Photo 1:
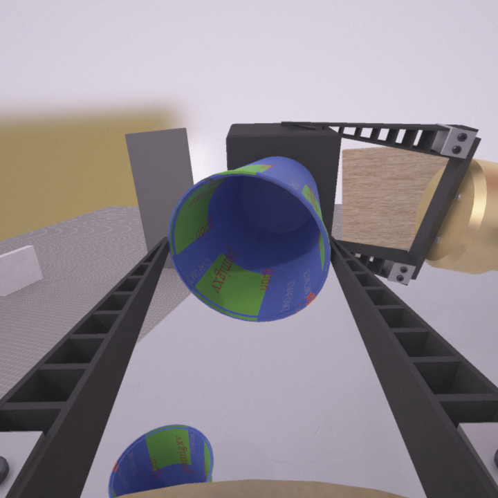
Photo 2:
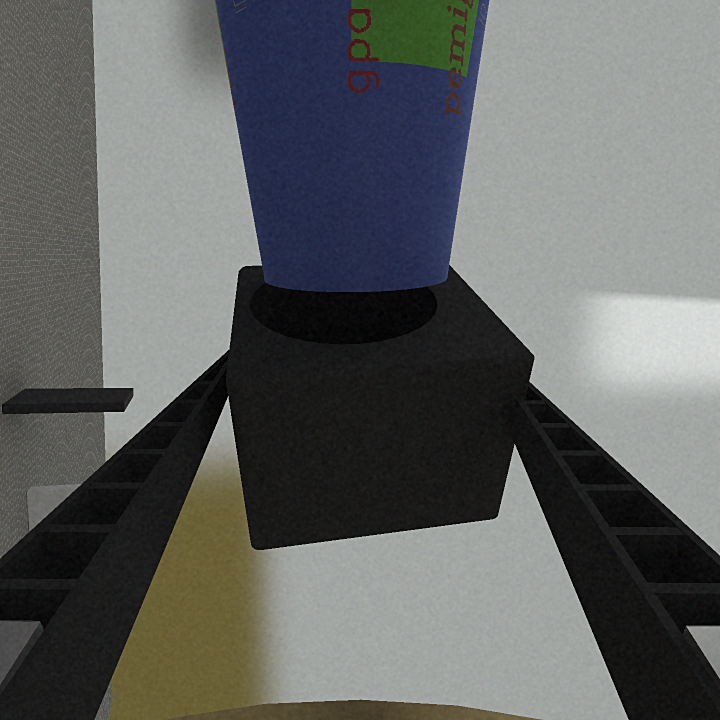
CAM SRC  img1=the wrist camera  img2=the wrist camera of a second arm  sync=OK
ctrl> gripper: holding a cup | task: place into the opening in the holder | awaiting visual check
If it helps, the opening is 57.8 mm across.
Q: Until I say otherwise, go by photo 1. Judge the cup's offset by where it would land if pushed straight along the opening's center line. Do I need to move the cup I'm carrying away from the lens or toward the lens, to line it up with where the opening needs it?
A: I need to move it away from the lens.
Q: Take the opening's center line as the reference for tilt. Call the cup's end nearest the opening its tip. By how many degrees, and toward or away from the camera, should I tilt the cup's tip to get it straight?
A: 4 degrees, toward the camera.
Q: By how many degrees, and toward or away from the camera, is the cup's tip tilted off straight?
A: 4 degrees, away from the camera.
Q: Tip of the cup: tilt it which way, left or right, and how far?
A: 14° to the left
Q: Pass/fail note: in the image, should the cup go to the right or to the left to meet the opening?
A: To the left
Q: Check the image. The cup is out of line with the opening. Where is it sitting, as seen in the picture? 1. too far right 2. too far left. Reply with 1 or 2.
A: 1
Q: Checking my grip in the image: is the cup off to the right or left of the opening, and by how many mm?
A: Right, 1 mm
